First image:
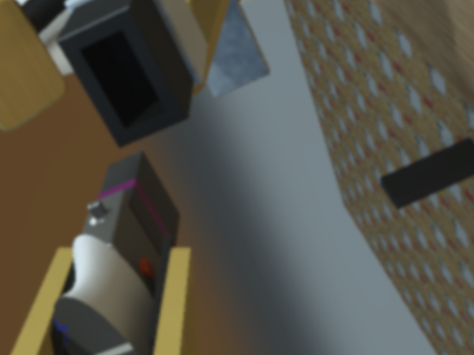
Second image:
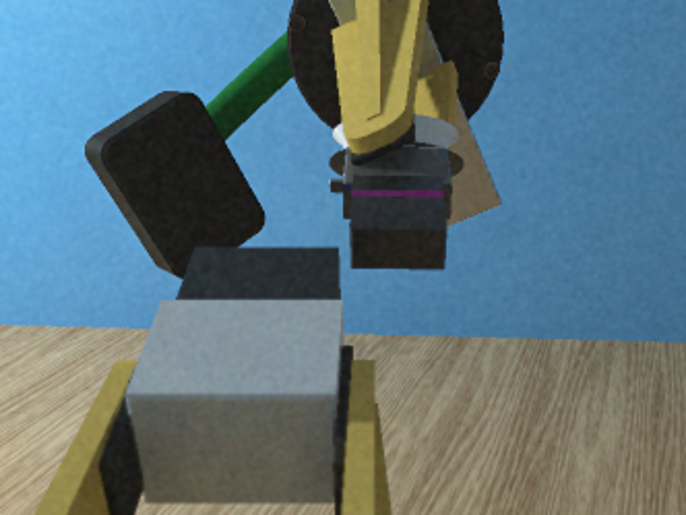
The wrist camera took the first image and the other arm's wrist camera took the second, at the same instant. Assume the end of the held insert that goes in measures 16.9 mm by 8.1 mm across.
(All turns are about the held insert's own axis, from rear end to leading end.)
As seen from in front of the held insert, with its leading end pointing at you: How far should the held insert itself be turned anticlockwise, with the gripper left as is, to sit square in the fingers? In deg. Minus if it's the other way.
+25
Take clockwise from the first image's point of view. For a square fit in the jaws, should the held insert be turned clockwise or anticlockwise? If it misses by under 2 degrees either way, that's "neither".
clockwise
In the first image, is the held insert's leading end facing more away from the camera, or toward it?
away
